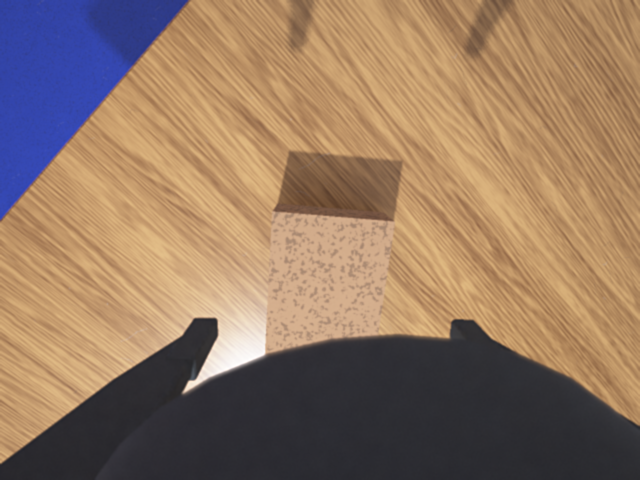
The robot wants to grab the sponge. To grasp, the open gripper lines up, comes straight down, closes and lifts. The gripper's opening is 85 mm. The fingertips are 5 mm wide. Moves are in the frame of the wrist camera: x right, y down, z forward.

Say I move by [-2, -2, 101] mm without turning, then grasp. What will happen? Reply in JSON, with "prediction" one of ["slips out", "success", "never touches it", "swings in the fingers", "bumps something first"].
{"prediction": "success"}

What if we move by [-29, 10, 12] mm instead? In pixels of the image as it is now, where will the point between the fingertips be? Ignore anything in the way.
[261, 345]

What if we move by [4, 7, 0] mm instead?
[345, 346]

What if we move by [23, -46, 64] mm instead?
[371, 216]

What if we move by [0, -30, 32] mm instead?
[332, 243]

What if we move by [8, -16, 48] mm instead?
[346, 272]

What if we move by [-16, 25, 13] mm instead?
[294, 380]

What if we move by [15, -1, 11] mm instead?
[370, 318]

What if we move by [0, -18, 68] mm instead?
[329, 264]
